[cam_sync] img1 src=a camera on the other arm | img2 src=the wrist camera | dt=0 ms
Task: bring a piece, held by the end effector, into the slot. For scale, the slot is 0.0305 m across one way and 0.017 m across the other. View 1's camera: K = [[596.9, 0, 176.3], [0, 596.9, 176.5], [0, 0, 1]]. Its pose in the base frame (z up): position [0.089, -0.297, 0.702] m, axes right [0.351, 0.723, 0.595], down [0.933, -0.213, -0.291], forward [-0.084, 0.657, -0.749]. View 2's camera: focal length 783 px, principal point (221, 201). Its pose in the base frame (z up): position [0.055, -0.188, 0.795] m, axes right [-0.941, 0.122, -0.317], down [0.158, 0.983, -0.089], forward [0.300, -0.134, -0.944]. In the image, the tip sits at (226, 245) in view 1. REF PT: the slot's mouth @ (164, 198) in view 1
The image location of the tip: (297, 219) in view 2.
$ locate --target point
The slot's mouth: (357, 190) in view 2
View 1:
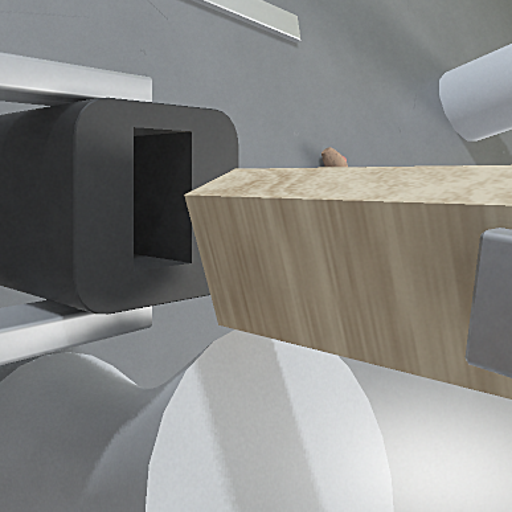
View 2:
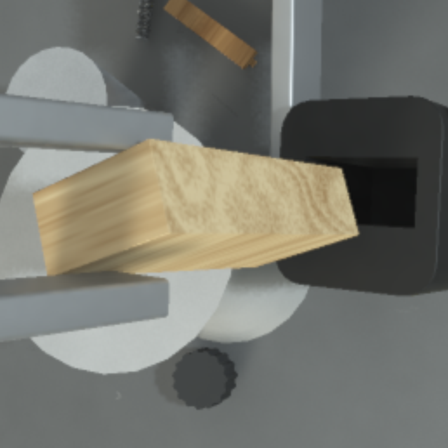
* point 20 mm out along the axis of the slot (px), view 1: (230, 200)
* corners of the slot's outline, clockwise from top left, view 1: (133, 127), (191, 131), (191, 263), (133, 271)
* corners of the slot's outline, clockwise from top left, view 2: (306, 156), (418, 157), (414, 228), (302, 221)
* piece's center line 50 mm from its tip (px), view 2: (166, 214)
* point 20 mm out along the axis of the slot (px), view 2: (319, 186)
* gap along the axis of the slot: 1.15 cm
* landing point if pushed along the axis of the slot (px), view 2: (320, 220)
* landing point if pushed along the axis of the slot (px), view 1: (189, 241)

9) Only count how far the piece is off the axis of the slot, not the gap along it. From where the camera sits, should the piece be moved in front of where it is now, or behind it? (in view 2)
in front

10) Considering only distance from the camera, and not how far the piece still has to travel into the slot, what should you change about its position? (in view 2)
Move it closer to the camera

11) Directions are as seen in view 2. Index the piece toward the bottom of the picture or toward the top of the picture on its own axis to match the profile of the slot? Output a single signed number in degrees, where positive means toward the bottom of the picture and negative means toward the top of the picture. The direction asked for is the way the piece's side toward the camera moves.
19.5

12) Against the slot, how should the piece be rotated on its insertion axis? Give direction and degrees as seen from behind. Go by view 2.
Clockwise 19.5°

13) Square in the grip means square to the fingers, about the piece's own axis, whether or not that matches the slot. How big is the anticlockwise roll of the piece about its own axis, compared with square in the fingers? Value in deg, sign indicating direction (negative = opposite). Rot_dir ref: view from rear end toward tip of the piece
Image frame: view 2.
19.4

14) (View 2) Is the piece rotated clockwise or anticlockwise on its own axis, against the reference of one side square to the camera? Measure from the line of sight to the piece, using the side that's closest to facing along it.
anticlockwise

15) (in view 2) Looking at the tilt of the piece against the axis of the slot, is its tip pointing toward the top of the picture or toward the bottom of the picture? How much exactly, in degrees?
0.0 degrees

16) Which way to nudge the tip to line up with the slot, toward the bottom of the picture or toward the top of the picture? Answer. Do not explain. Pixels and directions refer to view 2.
up

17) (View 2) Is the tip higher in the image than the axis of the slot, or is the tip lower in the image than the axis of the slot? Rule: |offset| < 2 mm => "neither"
lower

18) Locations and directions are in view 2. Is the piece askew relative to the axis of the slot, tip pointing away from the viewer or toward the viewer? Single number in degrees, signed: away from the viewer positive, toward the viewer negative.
0.0

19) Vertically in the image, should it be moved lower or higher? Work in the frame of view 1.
Higher

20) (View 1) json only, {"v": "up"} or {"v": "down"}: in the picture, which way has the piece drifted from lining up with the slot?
{"v": "down"}
